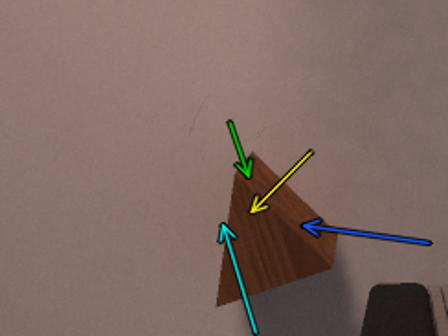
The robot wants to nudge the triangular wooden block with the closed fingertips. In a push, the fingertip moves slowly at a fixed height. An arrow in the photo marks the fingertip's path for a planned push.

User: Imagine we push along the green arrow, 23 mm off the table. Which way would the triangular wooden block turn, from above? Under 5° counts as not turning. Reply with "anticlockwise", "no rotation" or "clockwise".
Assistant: no rotation
